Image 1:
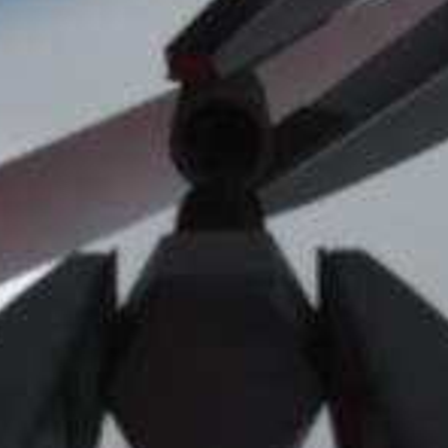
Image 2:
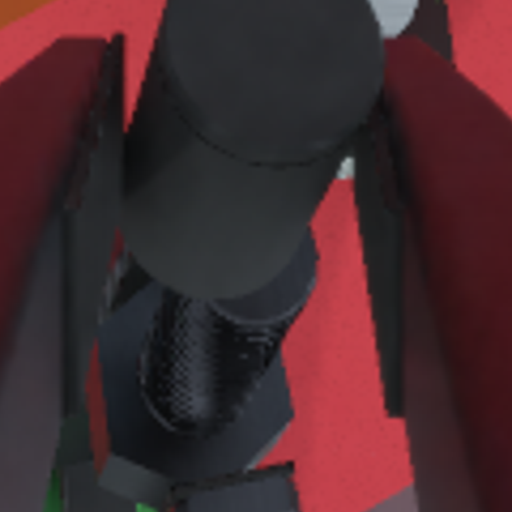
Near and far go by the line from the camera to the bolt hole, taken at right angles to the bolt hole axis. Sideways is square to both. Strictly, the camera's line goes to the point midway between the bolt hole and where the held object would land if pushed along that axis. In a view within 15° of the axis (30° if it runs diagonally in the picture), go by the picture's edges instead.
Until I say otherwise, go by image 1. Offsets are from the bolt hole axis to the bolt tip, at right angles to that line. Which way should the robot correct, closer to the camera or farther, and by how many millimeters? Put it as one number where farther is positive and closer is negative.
-8.5 mm
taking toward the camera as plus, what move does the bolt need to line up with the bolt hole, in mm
+8.5 mm
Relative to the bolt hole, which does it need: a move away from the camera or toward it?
toward
